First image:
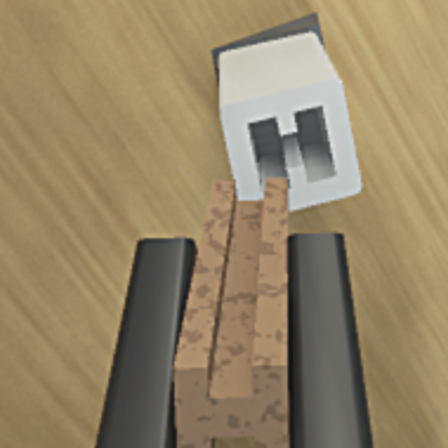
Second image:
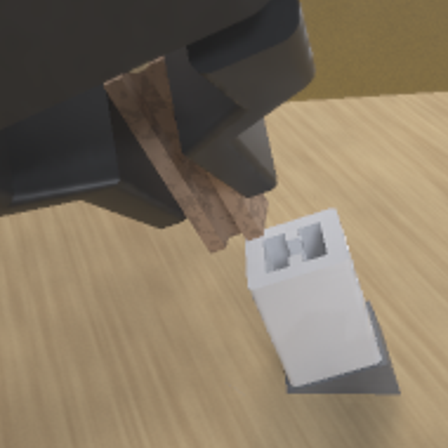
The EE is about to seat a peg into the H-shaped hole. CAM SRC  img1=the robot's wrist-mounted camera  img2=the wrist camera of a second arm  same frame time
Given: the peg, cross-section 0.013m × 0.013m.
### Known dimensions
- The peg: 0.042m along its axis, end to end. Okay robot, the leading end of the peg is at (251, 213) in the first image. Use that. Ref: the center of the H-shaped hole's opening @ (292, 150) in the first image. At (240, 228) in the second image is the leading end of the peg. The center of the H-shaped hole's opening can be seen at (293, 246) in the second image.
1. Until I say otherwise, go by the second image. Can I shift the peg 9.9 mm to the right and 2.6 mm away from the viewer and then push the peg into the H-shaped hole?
No. Swing the peg's tail end 6.7° to the right, pivoting on its tip. Turn it 9.6° anticlockwise, as seen from its tail end. Then make that move, and guide it straight in.

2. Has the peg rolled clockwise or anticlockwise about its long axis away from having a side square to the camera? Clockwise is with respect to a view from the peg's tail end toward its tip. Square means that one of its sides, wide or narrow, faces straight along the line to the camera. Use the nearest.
clockwise

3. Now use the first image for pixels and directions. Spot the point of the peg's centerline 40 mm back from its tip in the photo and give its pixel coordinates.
(233, 404)

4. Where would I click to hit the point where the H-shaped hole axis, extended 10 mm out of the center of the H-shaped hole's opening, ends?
(298, 175)

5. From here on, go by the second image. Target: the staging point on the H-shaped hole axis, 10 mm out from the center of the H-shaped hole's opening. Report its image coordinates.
(280, 212)

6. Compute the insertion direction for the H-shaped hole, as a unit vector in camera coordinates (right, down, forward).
[0.31, 0.74, 0.59]

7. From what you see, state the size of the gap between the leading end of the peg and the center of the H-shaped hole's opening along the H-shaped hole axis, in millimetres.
11.6 mm

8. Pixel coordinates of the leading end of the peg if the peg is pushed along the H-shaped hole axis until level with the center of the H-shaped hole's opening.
(257, 268)

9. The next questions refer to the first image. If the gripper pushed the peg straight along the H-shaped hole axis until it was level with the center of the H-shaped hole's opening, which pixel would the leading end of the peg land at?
(248, 181)
